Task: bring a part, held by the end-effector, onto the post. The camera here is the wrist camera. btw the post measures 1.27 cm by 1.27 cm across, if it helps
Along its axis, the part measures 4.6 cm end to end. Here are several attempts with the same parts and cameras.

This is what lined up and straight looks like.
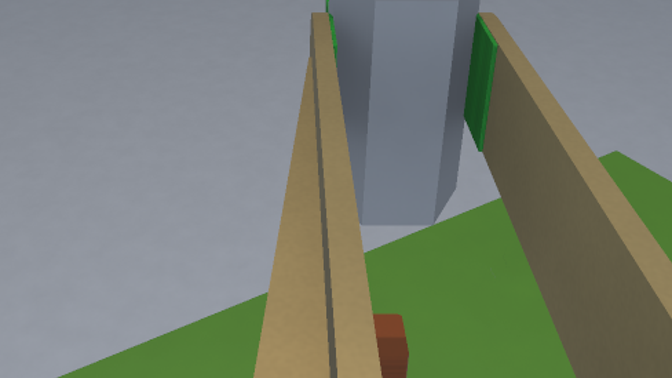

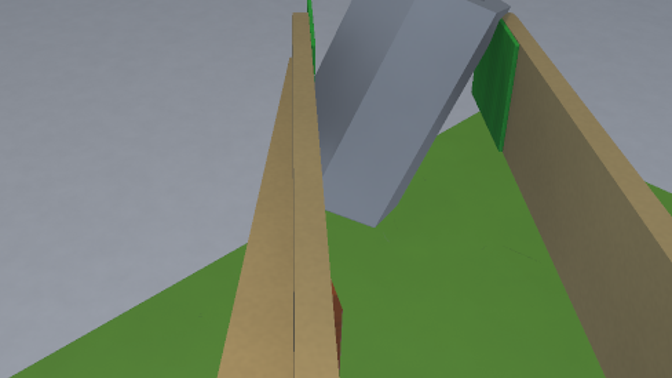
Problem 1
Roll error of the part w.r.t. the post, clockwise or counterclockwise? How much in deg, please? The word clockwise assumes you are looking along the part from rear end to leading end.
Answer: 12° clockwise

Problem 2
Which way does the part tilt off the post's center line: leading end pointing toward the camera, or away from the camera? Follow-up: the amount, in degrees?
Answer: 6° toward

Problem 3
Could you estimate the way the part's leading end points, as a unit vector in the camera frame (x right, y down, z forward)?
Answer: [-0.40, 0.85, 0.35]

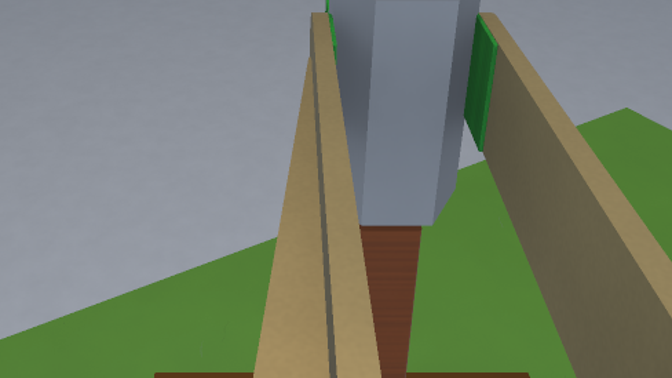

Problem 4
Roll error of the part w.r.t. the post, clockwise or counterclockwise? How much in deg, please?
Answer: 0°

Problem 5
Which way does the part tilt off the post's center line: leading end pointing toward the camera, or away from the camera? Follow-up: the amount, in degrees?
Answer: 0°

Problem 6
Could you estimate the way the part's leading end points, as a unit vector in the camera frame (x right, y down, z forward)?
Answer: [0.00, 0.89, 0.45]

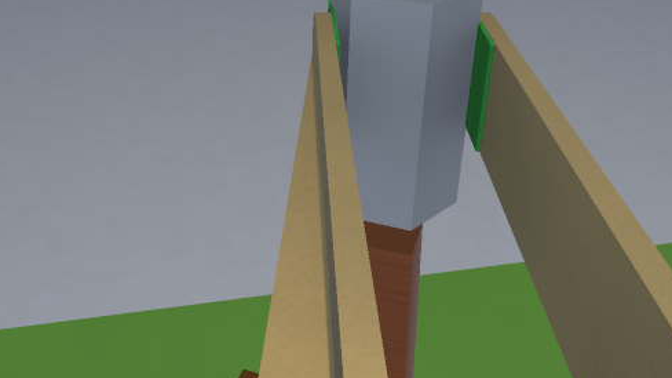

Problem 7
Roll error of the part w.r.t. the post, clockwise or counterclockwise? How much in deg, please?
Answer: 0°

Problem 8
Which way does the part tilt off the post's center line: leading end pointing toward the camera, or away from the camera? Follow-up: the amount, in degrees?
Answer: 3° away

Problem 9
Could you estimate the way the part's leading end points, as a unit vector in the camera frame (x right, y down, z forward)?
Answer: [0.00, 0.89, 0.45]

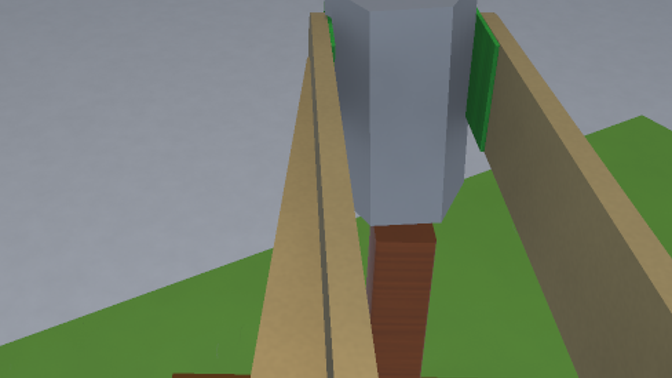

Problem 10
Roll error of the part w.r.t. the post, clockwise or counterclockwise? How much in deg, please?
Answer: 1° counterclockwise

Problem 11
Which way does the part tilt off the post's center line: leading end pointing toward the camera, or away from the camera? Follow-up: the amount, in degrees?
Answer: 4° away

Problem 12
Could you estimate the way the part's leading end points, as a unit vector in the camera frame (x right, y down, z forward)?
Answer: [0.06, 0.87, 0.50]

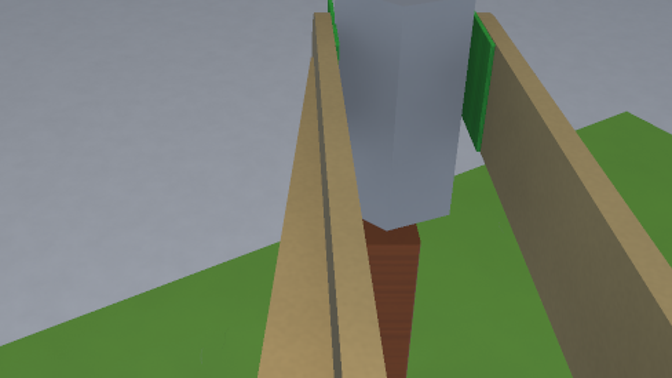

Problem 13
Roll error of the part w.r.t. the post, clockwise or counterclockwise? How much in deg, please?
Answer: 20° counterclockwise

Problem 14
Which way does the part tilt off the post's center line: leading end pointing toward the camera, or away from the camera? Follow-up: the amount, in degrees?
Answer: 1° away

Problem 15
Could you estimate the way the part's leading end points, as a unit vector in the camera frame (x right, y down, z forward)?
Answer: [0.01, 0.89, 0.46]

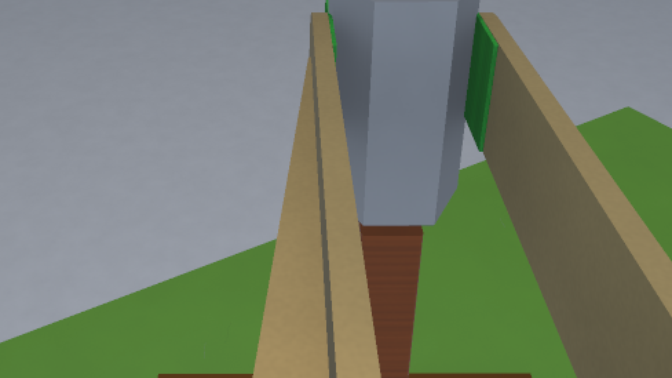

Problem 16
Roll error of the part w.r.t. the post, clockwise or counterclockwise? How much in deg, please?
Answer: 0°

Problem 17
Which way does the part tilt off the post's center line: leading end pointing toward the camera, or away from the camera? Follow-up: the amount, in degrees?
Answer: 0°

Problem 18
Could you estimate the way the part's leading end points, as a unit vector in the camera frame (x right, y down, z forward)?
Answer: [0.01, 0.89, 0.46]

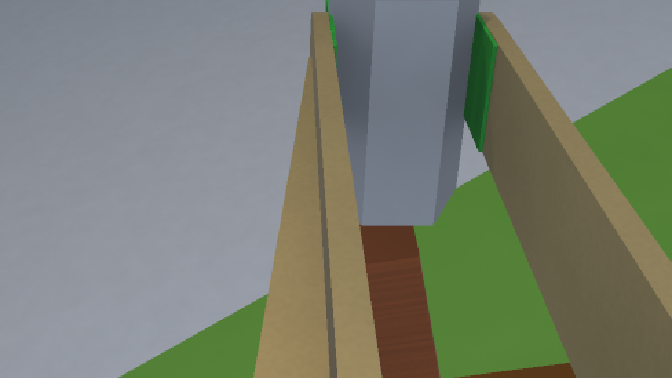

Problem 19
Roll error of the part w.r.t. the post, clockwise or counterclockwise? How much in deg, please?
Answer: 1° counterclockwise

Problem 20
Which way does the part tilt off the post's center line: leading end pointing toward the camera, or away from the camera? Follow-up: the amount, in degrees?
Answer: 0°

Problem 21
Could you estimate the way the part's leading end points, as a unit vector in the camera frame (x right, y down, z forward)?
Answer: [0.00, 0.89, 0.45]
